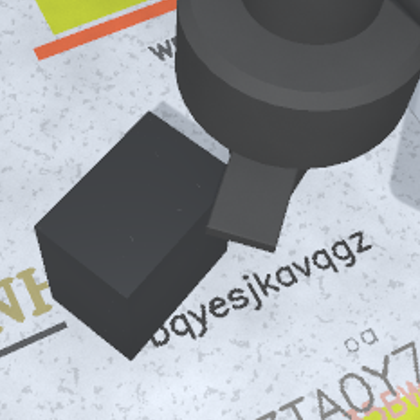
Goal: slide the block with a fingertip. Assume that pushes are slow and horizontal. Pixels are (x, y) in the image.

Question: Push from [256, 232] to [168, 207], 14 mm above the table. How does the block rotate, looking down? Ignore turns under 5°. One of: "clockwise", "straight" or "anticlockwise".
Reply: anticlockwise

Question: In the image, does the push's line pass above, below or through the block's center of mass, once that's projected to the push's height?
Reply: Above it

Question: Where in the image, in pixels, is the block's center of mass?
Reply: [139, 239]

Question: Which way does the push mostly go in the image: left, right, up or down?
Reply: left
